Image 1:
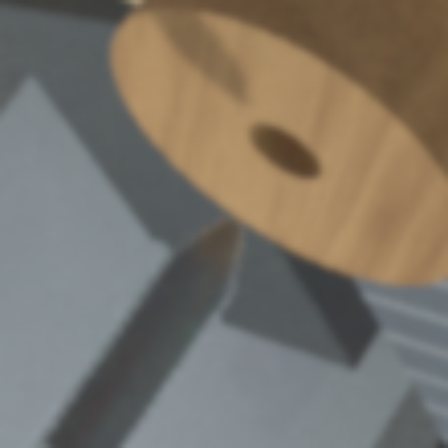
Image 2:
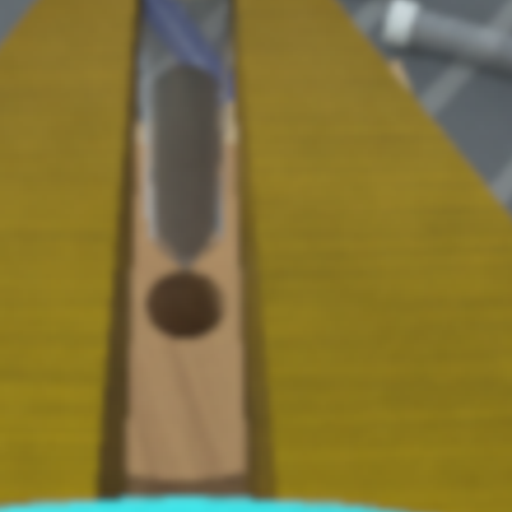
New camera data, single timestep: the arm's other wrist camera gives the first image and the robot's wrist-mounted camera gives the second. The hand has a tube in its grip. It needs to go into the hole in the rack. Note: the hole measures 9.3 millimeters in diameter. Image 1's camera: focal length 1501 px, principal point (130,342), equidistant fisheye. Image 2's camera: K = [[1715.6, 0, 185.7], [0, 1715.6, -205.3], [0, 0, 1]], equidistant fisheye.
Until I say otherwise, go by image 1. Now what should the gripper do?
It's lined up and straight, so push it straight in.

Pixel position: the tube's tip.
(237,220)

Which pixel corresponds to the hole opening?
(284,151)

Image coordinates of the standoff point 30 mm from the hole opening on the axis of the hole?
(133,371)

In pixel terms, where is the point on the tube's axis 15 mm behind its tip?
(161,331)

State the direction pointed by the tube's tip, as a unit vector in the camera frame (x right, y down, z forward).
[0.55, -0.79, 0.27]

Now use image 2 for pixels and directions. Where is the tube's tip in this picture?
(185,261)

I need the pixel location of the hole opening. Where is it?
(185,304)

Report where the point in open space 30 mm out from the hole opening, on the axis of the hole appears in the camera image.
(185,158)

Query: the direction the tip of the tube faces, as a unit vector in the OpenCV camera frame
[0.00, 0.72, 0.69]

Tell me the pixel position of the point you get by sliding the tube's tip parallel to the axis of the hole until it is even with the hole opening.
(185,304)

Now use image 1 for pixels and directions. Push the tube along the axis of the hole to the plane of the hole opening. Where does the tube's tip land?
(284,151)
